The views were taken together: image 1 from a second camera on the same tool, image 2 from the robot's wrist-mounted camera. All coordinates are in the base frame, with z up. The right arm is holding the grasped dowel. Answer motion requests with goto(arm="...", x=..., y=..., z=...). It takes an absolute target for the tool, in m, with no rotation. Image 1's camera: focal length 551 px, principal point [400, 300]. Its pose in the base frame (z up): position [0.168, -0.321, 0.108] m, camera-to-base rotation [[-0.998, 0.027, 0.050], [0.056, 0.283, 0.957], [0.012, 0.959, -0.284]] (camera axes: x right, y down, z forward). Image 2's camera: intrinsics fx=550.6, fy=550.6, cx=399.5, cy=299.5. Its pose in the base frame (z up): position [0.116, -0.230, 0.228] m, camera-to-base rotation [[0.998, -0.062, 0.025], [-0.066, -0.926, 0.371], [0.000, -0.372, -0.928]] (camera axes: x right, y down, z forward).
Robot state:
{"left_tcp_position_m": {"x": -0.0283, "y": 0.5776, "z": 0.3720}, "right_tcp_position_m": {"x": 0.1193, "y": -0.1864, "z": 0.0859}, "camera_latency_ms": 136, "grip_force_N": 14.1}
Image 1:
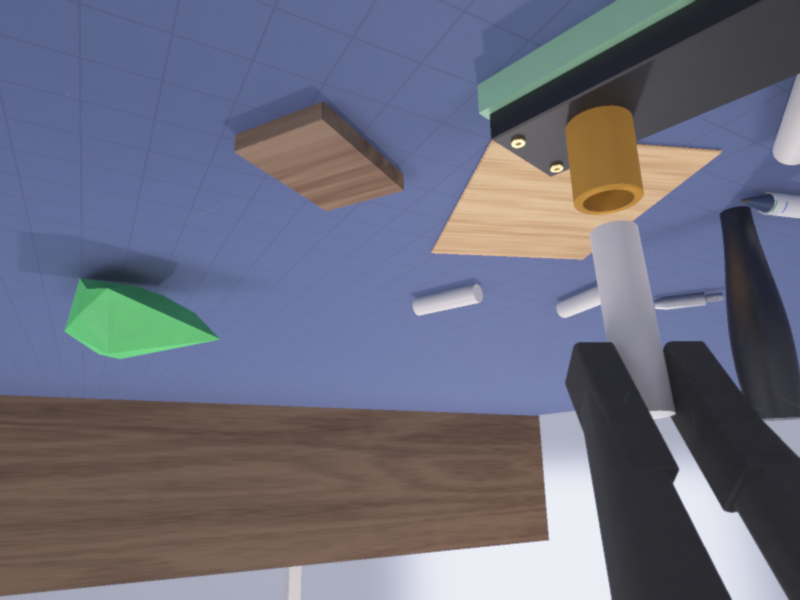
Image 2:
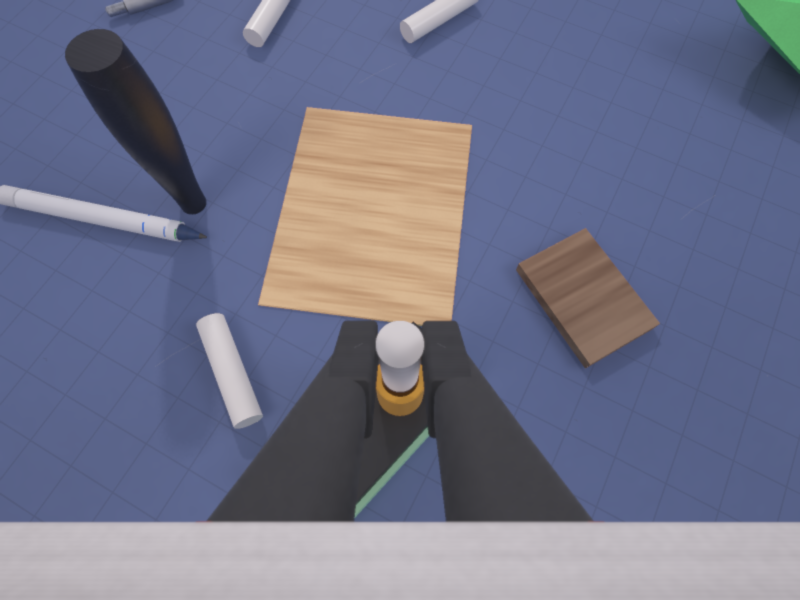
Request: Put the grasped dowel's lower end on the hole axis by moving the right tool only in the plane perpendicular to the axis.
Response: goto(arm="right", x=0.1193, y=-0.1857, z=0.0859)
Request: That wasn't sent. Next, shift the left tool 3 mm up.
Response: goto(arm="left", x=-0.0283, y=0.5776, z=0.3750)
